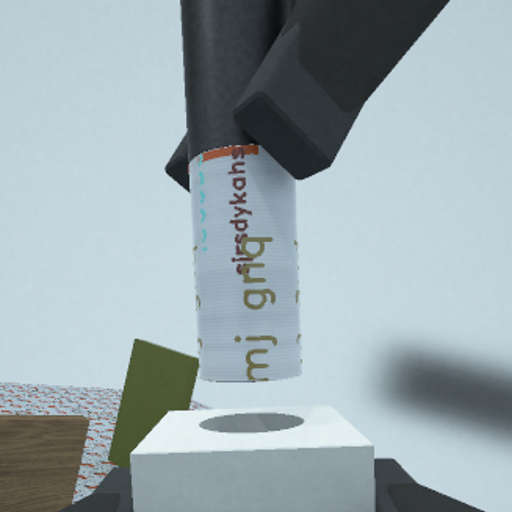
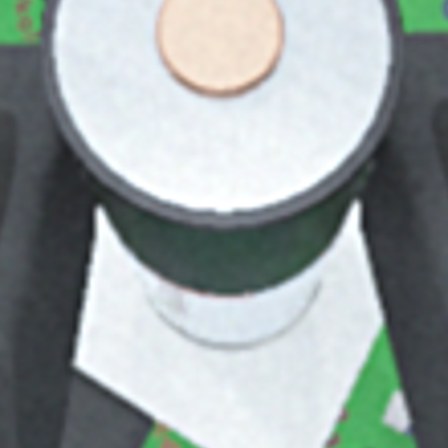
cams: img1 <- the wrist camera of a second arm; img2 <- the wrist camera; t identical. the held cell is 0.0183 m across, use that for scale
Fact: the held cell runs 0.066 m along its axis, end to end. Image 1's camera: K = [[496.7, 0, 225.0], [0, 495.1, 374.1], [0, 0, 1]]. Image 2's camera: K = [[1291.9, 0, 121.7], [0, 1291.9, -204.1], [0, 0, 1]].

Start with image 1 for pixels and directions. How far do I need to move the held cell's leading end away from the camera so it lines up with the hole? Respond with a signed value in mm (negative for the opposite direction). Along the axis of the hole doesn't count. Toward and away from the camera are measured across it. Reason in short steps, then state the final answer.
Tip at [250, 377], hole at [251, 421]
Gap along the axis ≈ 8.1 mm
Pushed straight in, it lands at [252, 421]
Its miss has a component of 0.0 px toward the camera
Scale that way ≈ 1.05 px/mm
Offset = 0.0 / 1.05 = 0.0 mm
So: 0.0
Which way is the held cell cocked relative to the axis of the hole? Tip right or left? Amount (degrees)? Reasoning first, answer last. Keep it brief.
Tip at [250, 377]
50 mm back along its center line: [238, 84]
If it were straight, that would be at [238, 84]
The difference has a component of 0.3 px right
At about 5.92 px/mm, that's 0.3 / 5.92 = 0.1 mm
Its tail end leans asin(0.1 / 50) = 0° that way
So: 0°
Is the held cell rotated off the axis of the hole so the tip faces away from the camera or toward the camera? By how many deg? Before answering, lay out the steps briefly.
Tip at [250, 377]
50 mm back along its center line: [238, 84]
If it were straight, that would be at [238, 84]
The difference has a component of 0.2 px away from the camera
At about 2.87 px/mm, that's 0.2 / 2.87 = 0.1 mm
Its tail end leans asin(0.1 / 50) = 0° that way
So: 0°
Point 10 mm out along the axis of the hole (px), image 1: [248, 366]
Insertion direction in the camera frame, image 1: [0.05, 0.99, 0.09]
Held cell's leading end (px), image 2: [227, 238]
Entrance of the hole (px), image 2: [229, 249]
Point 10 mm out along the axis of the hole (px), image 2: [229, 233]
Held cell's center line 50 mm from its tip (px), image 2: [222, 110]
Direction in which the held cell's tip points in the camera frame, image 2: [0.08, 0.46, 0.89]
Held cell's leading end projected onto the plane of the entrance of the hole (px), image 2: [228, 250]
